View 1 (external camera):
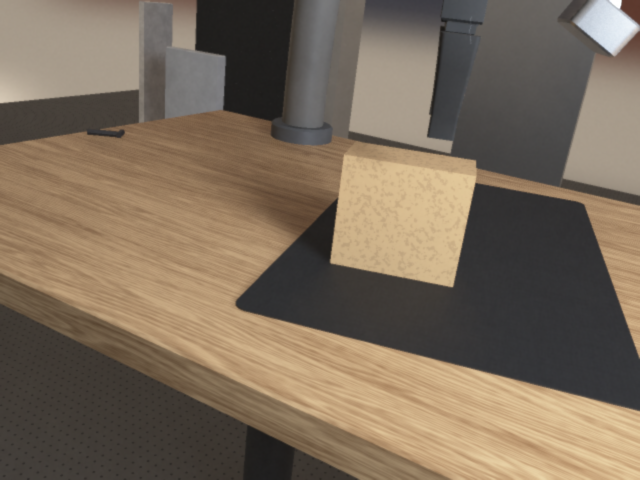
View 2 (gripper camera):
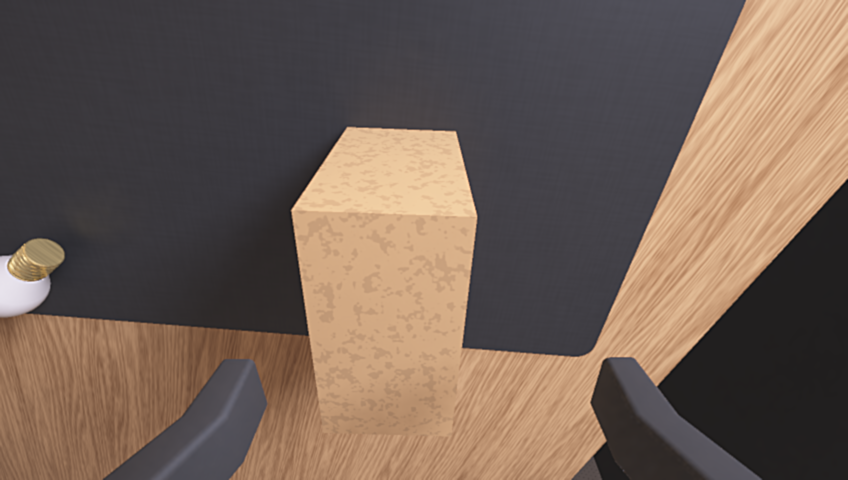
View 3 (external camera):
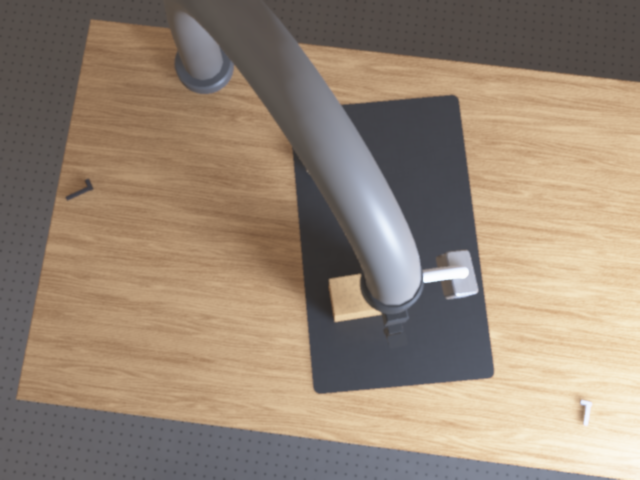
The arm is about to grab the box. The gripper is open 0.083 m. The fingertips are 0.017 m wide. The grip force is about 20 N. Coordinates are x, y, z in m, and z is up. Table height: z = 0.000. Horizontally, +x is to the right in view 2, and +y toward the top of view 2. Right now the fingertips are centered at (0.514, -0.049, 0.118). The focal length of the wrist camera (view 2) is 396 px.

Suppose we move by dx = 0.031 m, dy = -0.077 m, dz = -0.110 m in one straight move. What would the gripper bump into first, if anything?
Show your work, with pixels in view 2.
Path of the gripper's tip: (428, 383) to (479, 319)
Height above the table: 0.118 m to 0.008 m
After 0.037 m, a finger hits the box at (327, 339).
Answer: The box
